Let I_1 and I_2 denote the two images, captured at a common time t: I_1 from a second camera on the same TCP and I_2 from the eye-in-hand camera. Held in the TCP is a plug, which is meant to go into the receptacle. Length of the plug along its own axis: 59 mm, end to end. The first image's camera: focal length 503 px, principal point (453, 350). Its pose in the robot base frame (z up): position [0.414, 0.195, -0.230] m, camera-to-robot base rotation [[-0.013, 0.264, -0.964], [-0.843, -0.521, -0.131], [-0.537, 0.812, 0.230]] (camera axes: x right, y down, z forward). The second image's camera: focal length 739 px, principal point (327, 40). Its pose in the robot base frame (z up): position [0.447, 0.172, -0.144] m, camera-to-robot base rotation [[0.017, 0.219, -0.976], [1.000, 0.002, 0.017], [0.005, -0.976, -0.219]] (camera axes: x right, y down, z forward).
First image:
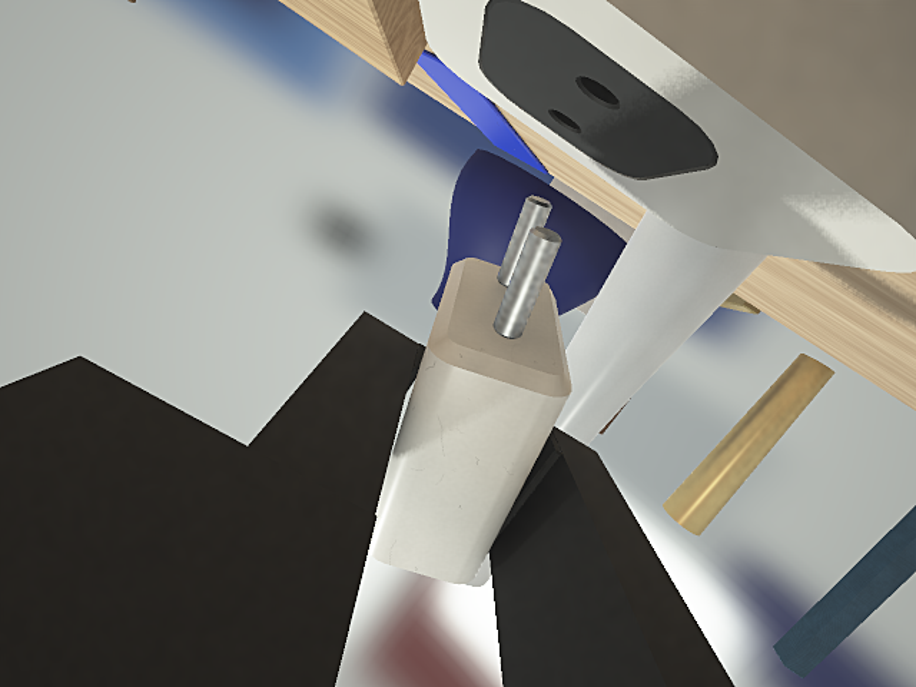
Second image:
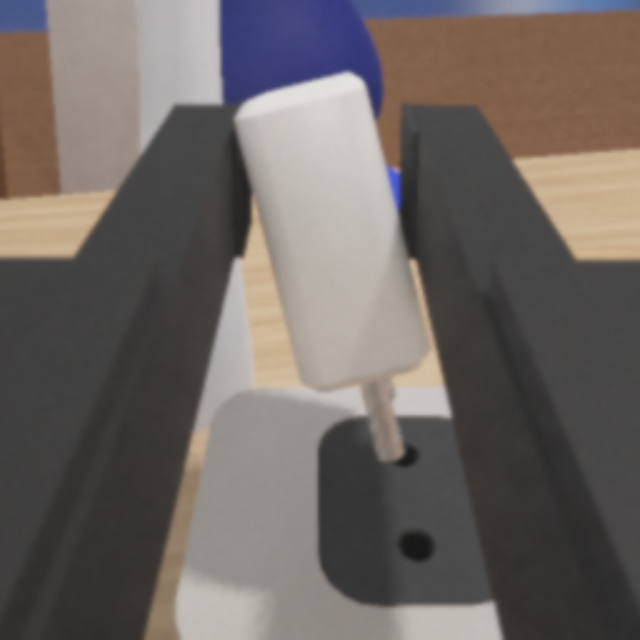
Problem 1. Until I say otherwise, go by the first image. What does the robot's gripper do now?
Tilt the plug's rear end 12.6° left and 16.2° to the near side, pivoting on its tip. Shift the plug 3.8 mm left and 0.9 mm to the near side. Then push it straight in.
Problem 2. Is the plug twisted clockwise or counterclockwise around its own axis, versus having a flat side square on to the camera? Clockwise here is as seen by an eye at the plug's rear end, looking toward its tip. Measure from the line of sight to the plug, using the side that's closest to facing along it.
clockwise
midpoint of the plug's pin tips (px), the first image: (543, 213)
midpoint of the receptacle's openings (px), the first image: (579, 109)
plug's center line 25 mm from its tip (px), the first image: (487, 356)
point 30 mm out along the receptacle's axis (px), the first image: (459, 294)
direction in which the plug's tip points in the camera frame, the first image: [0.29, -0.82, -0.49]
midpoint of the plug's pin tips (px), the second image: (388, 426)
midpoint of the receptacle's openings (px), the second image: (409, 496)
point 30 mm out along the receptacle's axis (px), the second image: (414, 342)
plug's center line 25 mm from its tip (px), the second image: (351, 281)
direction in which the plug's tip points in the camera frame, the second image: [0.25, 0.97, -0.03]
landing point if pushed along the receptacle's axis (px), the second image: (386, 494)
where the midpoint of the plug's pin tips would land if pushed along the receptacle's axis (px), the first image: (601, 126)
